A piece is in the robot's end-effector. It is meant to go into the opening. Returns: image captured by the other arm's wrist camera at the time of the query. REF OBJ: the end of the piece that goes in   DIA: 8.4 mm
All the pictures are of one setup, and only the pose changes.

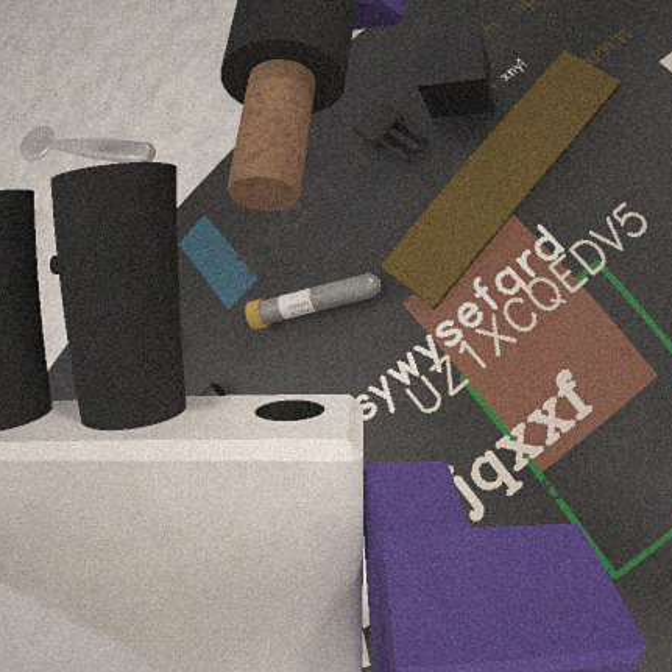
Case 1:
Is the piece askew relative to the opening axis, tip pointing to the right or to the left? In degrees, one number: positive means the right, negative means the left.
-8
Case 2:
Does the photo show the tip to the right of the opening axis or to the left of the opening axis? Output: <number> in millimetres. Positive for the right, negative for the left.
-2.4
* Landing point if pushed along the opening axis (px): (272, 431)

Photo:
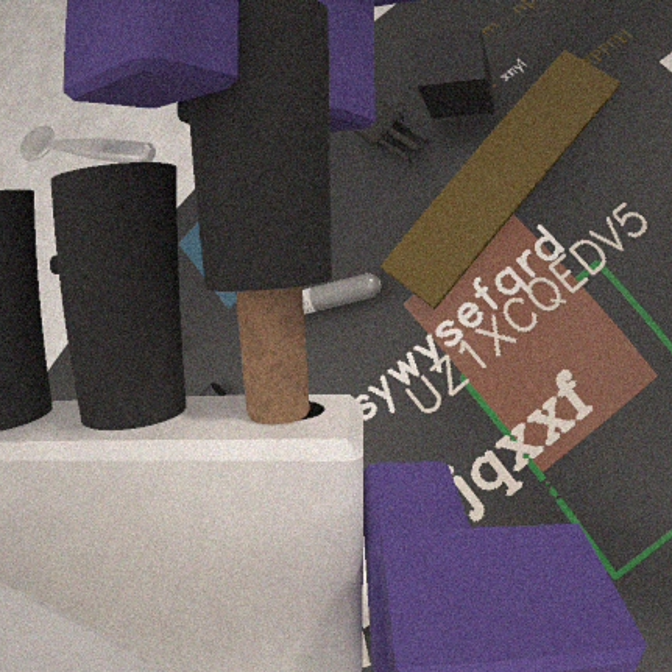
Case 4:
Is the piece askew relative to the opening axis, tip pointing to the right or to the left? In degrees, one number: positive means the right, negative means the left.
2
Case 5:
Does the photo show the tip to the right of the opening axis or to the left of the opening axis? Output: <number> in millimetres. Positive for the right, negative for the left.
-1.6
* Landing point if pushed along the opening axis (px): (278, 416)

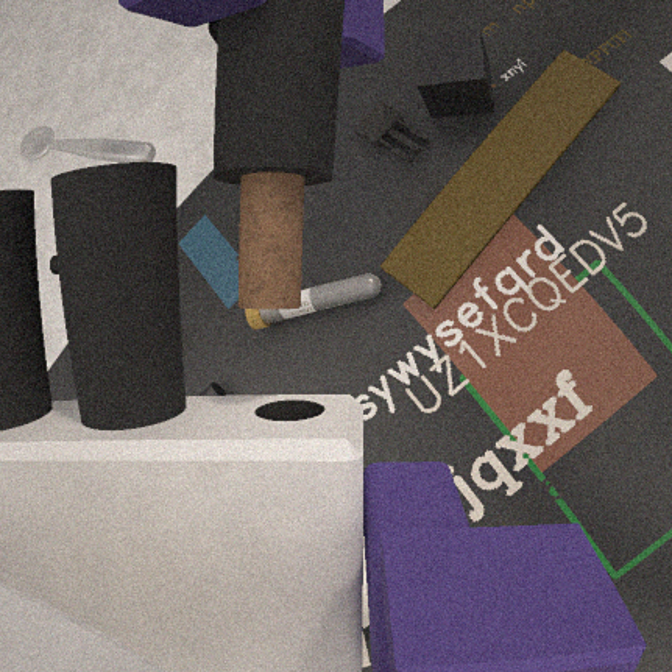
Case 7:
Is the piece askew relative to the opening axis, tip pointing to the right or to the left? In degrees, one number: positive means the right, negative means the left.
-3
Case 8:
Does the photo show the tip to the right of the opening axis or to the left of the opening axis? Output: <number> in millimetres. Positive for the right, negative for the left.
-2.2
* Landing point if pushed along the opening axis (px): (274, 407)

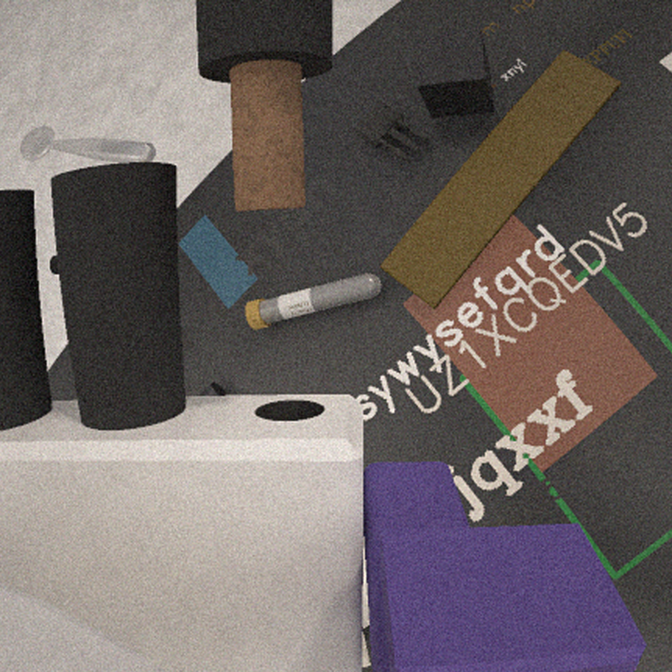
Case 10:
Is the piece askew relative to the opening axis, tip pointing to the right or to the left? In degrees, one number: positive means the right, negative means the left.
1
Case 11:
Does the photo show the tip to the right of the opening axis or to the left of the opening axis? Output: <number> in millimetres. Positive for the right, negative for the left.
-1.6
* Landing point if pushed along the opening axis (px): (278, 422)

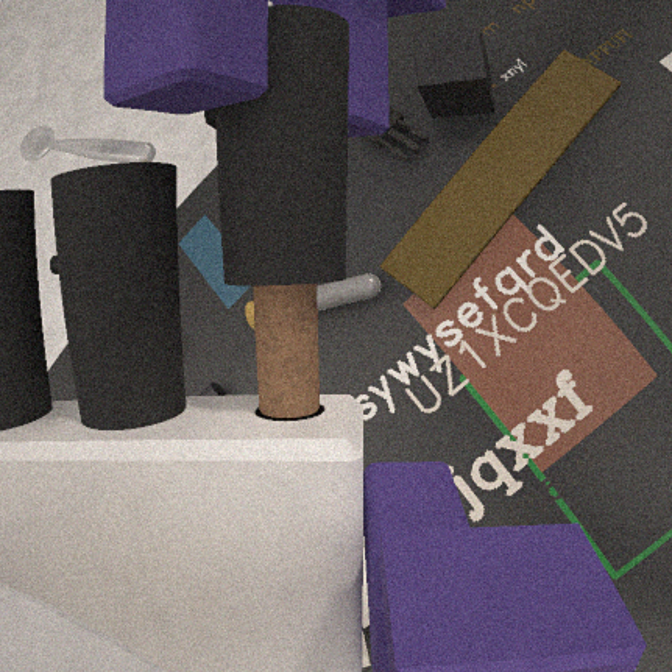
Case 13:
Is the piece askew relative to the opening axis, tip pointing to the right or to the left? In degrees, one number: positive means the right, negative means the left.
0
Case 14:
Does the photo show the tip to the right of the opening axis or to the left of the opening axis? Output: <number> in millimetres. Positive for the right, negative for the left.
0.0
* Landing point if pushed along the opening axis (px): (289, 409)

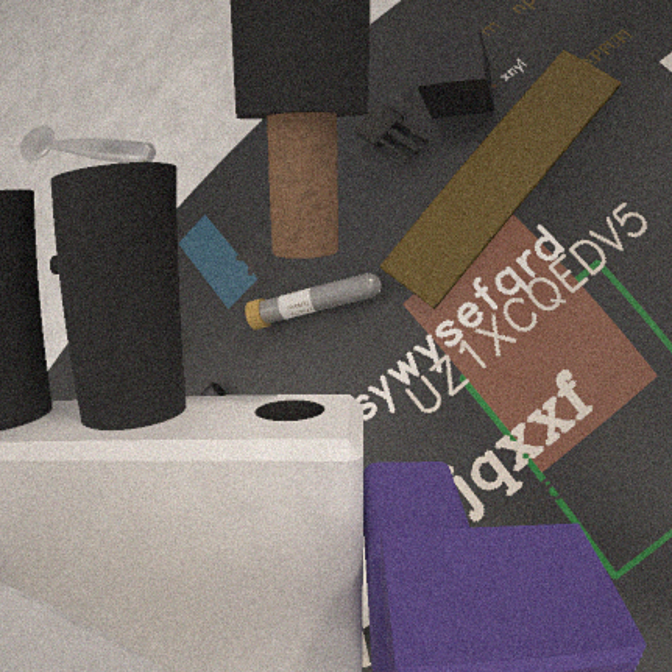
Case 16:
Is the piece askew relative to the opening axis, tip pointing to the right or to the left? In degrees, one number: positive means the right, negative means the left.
1
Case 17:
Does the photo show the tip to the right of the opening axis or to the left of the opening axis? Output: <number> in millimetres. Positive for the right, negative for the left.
2.7
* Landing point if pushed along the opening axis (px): (309, 412)

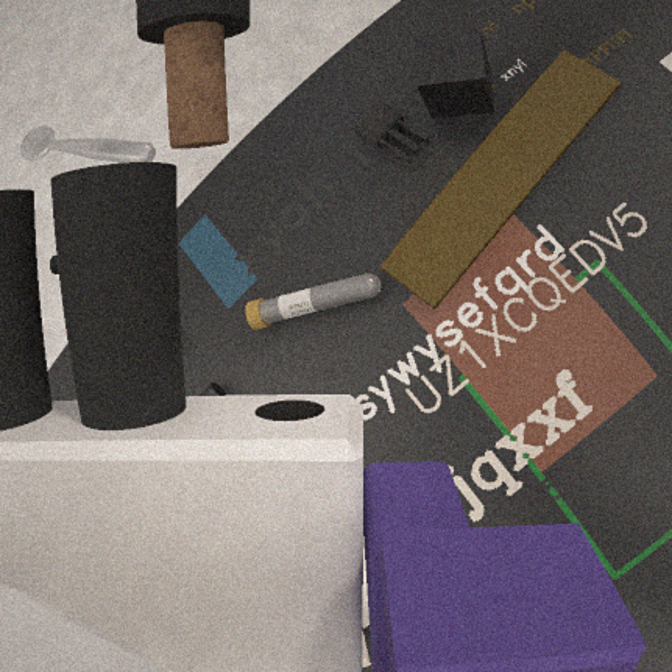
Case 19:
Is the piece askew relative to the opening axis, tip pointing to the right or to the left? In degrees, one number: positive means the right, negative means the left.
2
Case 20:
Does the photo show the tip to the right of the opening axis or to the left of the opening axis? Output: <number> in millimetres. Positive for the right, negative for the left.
-11.1
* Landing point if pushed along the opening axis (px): (212, 398)

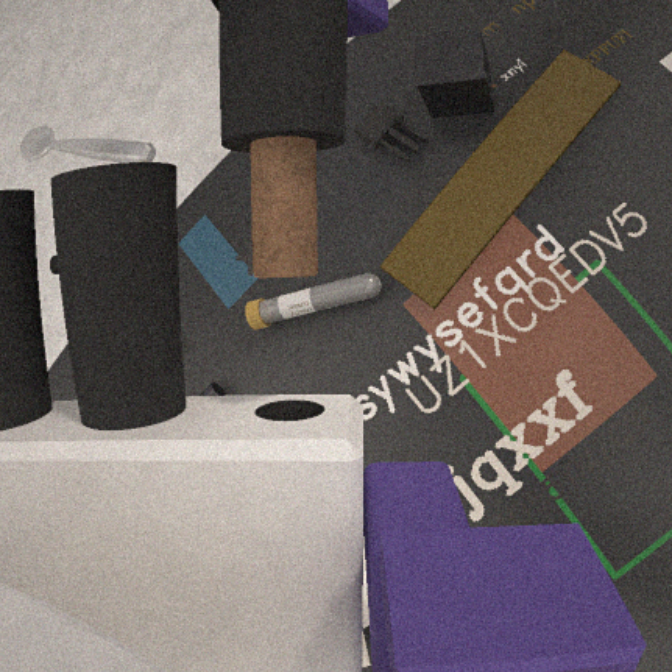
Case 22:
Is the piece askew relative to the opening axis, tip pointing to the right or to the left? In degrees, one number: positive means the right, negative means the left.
0
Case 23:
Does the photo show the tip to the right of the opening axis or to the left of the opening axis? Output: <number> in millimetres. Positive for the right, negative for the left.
0.1
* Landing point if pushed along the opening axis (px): (290, 410)
